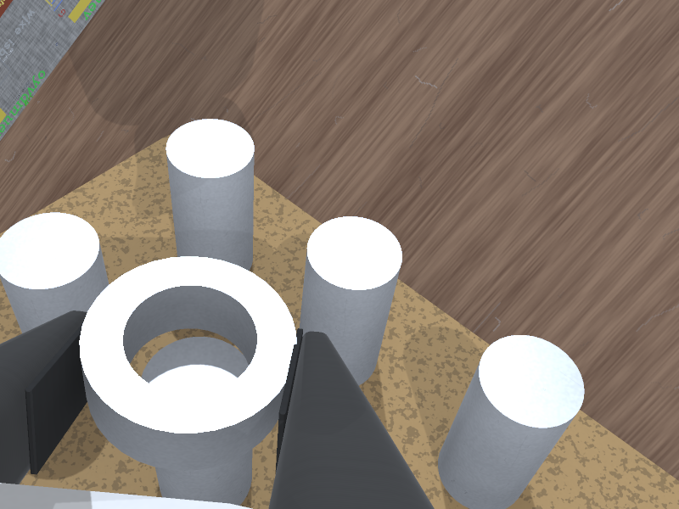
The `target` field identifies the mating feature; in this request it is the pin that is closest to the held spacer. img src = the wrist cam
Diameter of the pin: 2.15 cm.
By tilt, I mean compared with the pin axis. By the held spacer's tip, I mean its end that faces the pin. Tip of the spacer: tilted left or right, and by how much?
Left by 4°
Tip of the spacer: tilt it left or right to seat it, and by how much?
Right by 4°
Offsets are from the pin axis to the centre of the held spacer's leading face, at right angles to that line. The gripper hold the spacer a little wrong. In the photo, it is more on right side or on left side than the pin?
Left side
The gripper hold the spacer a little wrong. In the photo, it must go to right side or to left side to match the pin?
Right side
